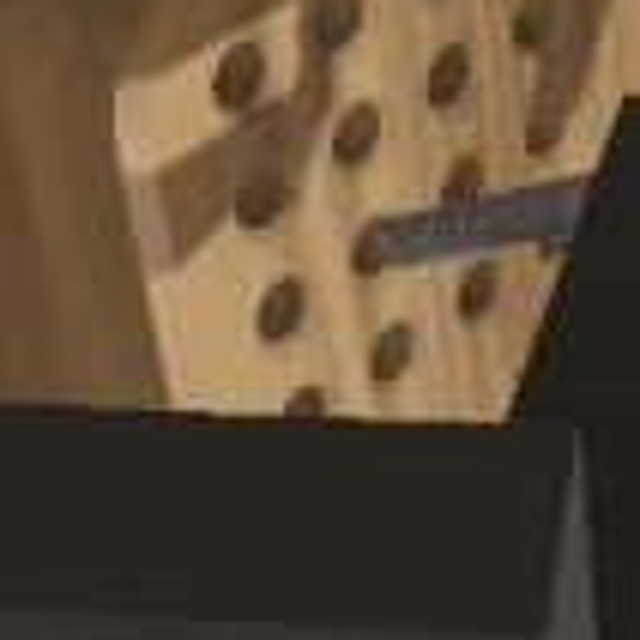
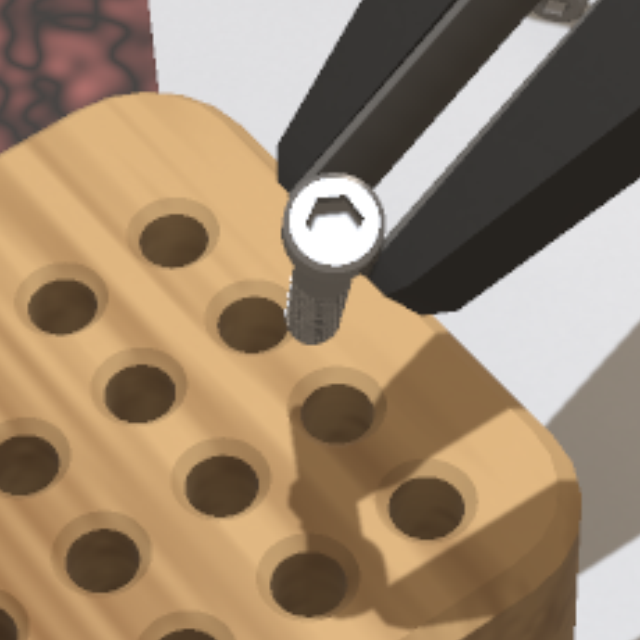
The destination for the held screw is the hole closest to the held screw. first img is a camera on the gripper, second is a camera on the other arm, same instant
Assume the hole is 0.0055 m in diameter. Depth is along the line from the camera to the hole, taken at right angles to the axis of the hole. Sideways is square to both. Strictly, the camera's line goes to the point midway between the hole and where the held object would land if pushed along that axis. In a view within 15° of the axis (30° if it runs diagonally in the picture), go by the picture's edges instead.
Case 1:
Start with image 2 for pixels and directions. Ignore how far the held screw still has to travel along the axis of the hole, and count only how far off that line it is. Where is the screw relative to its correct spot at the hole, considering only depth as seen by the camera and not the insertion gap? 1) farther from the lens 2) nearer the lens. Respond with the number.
2

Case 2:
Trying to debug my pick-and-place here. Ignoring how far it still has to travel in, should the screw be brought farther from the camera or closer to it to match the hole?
Farther

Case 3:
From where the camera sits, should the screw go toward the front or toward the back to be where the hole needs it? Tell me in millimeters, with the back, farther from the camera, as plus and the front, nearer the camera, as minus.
+0.8 mm

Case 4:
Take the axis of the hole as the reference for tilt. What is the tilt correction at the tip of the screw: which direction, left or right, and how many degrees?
Right, 3°

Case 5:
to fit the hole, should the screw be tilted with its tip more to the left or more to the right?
right

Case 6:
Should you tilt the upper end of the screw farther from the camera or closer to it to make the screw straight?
farther

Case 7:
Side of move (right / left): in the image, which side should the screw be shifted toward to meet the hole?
Right

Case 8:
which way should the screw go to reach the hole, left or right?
right
